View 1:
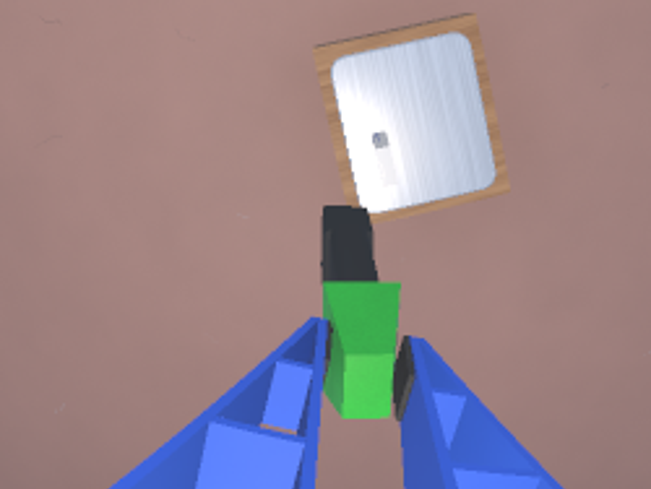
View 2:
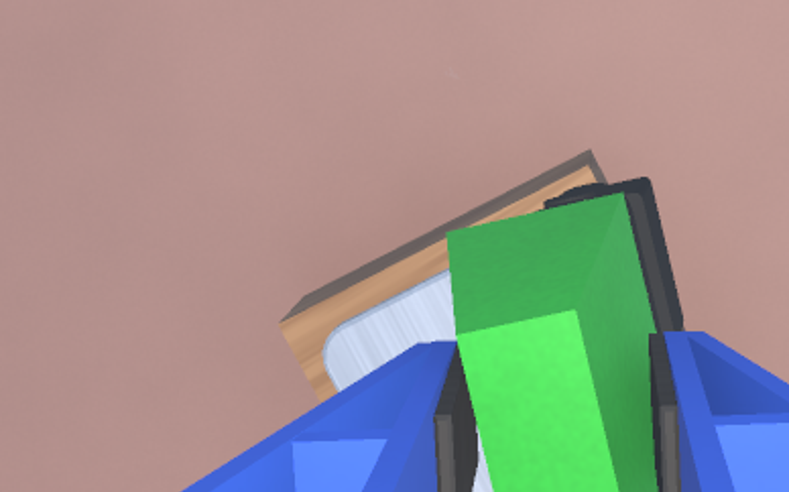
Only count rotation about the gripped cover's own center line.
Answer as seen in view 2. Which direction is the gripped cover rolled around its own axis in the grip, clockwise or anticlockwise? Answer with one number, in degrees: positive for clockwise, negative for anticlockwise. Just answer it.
-11

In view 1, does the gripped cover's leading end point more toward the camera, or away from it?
away

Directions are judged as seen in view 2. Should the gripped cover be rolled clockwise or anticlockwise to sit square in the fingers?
clockwise
